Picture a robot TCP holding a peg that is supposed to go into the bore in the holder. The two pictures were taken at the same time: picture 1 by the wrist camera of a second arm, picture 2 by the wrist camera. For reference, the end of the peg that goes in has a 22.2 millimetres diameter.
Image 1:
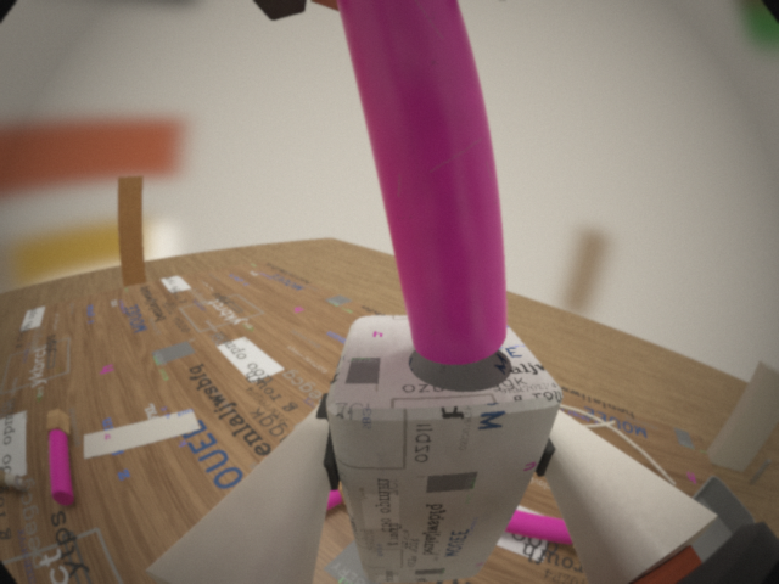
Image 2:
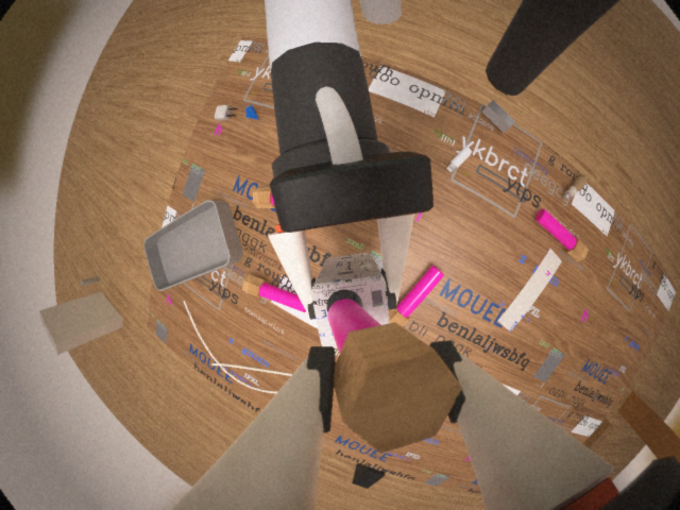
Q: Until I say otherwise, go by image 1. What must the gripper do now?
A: Swing the peg's back end 8° to the right and 11° away from the viewer, pivoting on its tip. Shift the peg 0.7 mm to the right and 4.6 mm toward the viewer. Then push it straight in.
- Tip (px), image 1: (459, 337)
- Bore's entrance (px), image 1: (460, 361)
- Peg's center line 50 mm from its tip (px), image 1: (423, 107)
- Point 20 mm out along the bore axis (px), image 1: (466, 274)
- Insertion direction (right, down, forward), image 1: [0.02, 0.96, 0.29]
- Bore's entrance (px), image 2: (344, 306)
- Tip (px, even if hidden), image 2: (344, 315)
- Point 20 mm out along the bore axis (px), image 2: (344, 319)
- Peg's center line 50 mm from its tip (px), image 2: (360, 339)
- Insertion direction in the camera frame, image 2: [0.04, -0.16, 0.99]
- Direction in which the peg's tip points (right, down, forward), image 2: [-0.12, 0.01, 0.99]
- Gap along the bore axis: 4.0 mm
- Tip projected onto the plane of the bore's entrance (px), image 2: (345, 313)
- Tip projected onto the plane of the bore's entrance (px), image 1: (458, 351)
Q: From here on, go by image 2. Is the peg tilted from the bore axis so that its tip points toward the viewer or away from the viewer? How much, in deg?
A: Away, 11°
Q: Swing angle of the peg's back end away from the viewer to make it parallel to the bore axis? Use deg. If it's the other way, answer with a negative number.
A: 11
